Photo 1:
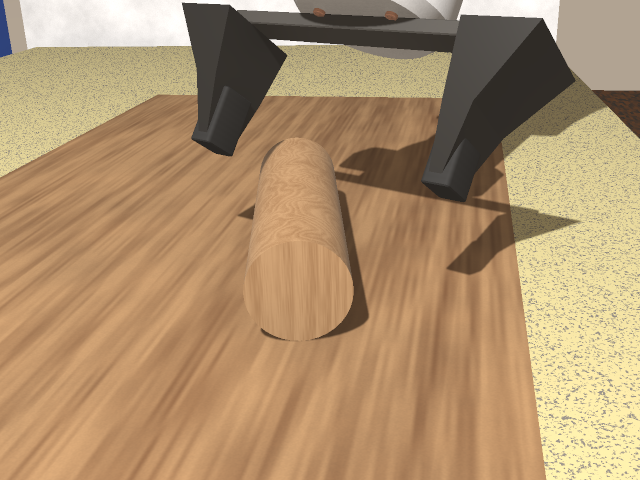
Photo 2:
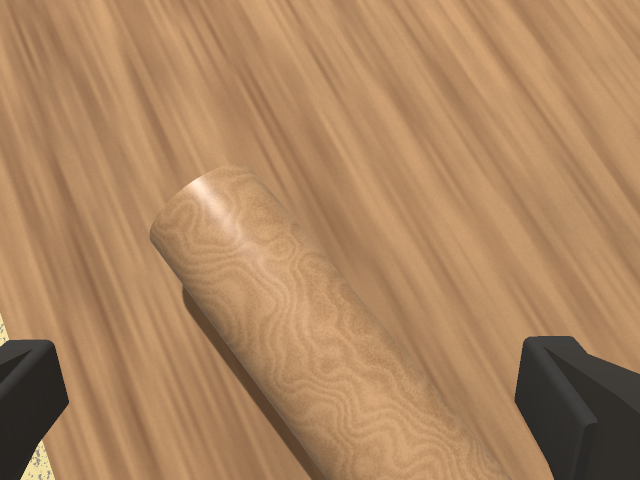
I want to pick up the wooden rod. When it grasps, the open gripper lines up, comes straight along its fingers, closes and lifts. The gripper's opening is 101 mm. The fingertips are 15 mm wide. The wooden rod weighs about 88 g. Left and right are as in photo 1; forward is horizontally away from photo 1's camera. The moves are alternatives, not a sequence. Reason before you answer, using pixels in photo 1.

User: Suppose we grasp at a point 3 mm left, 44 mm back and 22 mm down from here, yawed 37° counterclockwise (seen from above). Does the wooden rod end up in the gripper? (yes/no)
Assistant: Open fingertips: [162, 268] and [453, 260]
Their height above the table: 24 mm
Way in: clear.
The fingers overlap it by 21 mm from their tips.
Width at the pads: 36 mm
Once gripped, the pads press on it about 5° from head-on.
Weight: about 88 g
Center of mass: [297, 221]
The pads can hold that.
Answer: yes

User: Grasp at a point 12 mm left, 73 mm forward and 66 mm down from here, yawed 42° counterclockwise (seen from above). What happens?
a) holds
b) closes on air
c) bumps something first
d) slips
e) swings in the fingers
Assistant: Open fingertips: [197, 257] and [394, 246]
Their height above the table: -21 mm
Way in: a finger hits the table at [193, 205].
Answer: c

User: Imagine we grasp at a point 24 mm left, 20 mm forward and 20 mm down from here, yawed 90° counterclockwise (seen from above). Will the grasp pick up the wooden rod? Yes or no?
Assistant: Open fingertips: [170, 237] and [331, 171]
Their height above the table: 26 mm
Way in: a finger hits the wooden rod at [302, 142].
Answer: No
